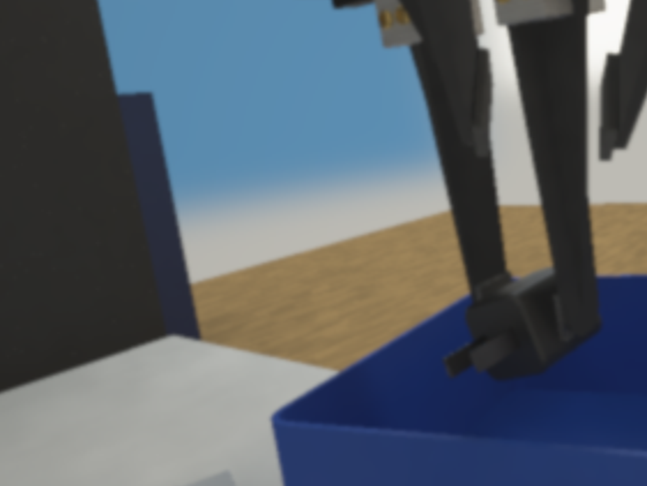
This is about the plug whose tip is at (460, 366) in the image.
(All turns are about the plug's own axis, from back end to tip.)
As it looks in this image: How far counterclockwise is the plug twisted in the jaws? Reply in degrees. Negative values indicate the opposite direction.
18
